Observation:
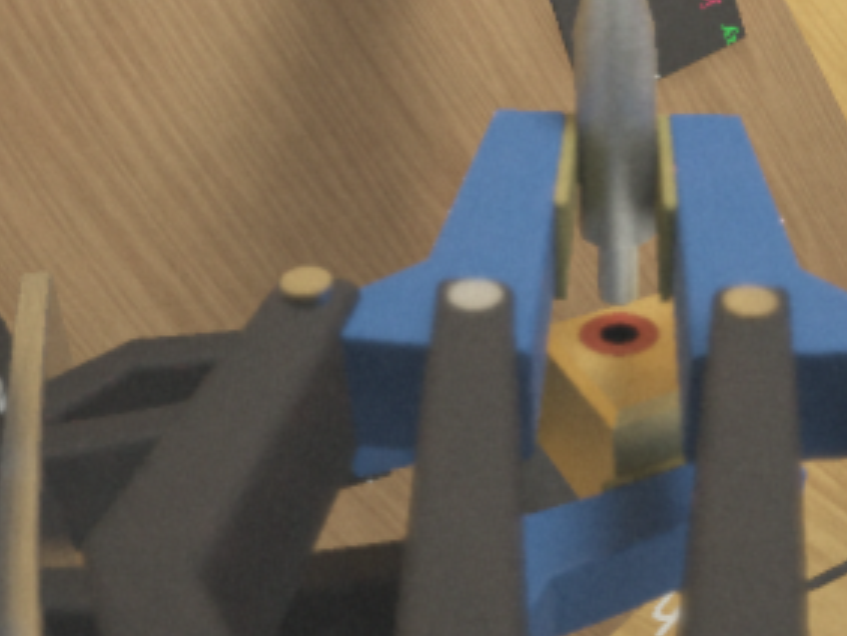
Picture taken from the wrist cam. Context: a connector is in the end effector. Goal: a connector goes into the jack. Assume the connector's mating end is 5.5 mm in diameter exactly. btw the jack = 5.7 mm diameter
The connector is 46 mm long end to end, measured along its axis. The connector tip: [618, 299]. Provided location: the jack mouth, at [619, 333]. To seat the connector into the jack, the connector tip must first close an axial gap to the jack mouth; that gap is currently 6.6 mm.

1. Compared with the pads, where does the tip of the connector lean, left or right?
right
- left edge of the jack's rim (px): [598, 334]
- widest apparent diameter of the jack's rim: 41 px
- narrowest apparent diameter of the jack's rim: 22 px
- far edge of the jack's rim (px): [619, 323]
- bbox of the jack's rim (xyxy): [599, 323, 639, 344]
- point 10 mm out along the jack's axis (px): [618, 274]
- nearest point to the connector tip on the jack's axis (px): [618, 294]
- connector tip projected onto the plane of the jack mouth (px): [619, 338]
